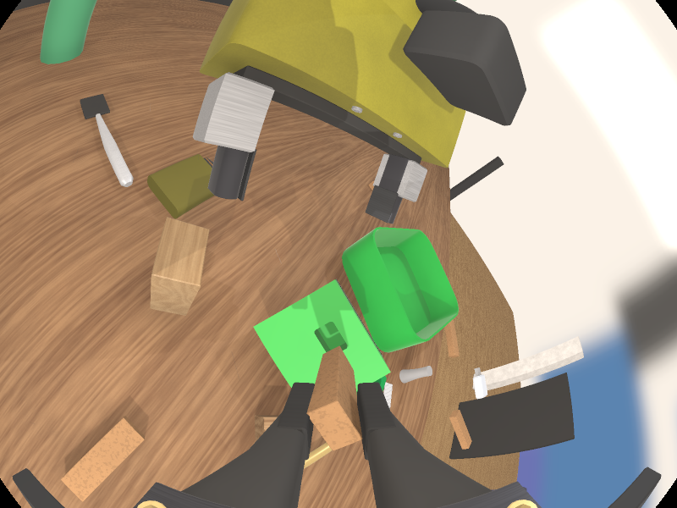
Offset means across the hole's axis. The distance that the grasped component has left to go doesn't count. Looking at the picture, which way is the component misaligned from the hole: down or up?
Down

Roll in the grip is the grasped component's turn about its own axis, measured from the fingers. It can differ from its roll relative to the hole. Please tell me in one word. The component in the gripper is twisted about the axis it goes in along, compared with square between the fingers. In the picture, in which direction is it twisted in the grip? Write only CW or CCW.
CCW

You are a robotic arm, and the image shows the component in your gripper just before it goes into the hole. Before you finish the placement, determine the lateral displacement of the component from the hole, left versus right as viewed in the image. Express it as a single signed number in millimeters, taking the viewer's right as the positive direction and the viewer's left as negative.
+5.1 mm
